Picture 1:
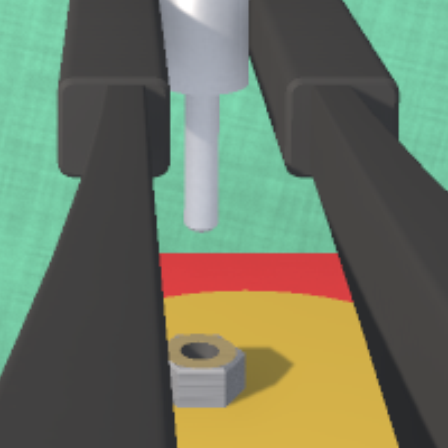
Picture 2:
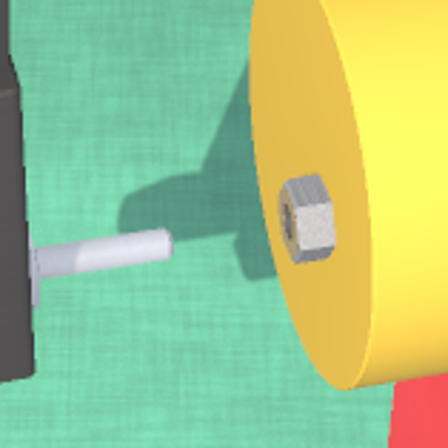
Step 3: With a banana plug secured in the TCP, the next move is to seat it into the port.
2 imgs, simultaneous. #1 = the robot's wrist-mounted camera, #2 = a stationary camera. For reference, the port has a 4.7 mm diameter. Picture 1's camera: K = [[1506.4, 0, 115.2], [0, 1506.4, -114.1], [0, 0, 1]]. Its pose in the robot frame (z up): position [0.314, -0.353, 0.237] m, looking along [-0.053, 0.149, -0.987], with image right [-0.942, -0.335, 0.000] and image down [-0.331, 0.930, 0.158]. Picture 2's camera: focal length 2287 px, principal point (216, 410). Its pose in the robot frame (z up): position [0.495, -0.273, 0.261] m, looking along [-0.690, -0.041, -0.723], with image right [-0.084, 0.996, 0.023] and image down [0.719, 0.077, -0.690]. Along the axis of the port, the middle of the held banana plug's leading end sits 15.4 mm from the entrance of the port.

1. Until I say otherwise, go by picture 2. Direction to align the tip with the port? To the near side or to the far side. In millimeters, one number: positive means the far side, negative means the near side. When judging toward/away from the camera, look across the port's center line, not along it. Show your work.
Picture 2: tip at (171, 242), port at (288, 222)
Picture 1: tip at (200, 227), port at (199, 351)
Let g be the gap along the axis, d the offset away from picture 2's camera, and s the offset downward in picture 2
s ≈ 0.2 mm
In picture 2 it looks 15.0 mm out along the axis: 0.97 g + 0.23 d = 15.0
In picture 1 it looks 0.0 mm across the axis (right is positive): 0.69 d - 0.72 s = 0.0
Solving: g = 15.4 mm, d = 0.2 mm
=> -0.2
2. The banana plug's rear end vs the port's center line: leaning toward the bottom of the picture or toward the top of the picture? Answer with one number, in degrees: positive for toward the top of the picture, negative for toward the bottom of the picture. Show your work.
Tip at (171, 242)
10 mm back along its center line: (93, 254)
If it were straight, that would be at (93, 255)
The difference has a component of 0.4 px toward the top of the picture
At about 8.03 px/mm, that's 0.4 / 8.03 = 0.0 mm
Its rear end leans asin(0.0 / 10) = 0° that way
=> 0
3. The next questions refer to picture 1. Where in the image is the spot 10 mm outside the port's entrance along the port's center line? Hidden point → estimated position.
(200, 272)
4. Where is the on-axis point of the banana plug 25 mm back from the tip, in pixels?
(203, 23)
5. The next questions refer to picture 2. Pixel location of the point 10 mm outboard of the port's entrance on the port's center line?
(212, 234)
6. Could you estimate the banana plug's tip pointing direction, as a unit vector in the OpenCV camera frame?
[0.97, -0.16, 0.20]
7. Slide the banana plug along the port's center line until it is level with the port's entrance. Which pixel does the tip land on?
(288, 224)
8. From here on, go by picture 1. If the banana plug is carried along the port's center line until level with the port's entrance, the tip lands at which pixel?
(199, 349)
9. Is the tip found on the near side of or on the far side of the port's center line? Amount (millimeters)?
far side, 0.3 mm
